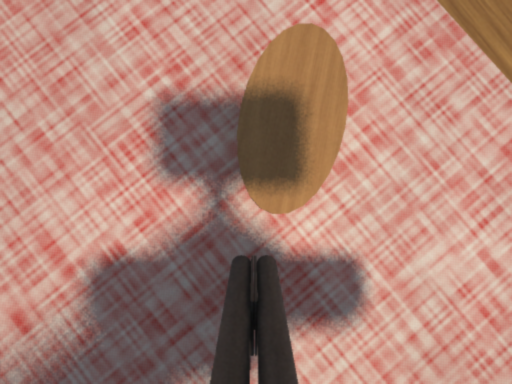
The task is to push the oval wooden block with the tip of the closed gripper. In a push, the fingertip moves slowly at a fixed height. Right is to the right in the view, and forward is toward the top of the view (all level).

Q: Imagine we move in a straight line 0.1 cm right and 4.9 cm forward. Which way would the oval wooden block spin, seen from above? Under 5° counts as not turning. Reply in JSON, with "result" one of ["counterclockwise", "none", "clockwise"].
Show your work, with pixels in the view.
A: The push goes from [253, 276] to [256, 176].
In the view, it goes mostly up.
The center of mass is at [290, 122].
The push's line passes left of the center of mass.
Pushing up, left of the center of mass, turns it clockwise.
Answer: {"result": "clockwise"}
